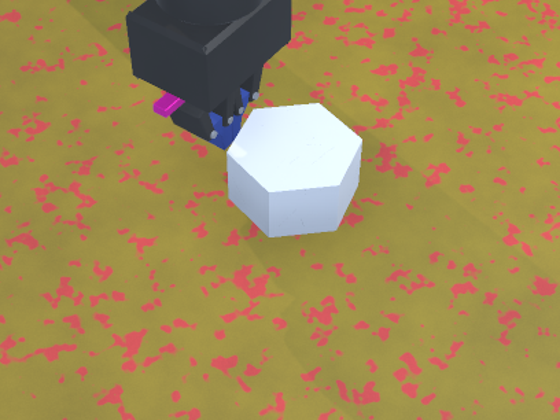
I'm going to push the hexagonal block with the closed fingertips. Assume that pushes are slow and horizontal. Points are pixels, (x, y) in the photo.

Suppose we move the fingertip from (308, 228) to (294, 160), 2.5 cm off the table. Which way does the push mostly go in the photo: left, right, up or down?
up

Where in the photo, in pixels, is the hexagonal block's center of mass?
(294, 169)

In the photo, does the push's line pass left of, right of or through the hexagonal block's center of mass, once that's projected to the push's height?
Through it

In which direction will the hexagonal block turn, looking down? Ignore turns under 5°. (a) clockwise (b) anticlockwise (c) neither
c
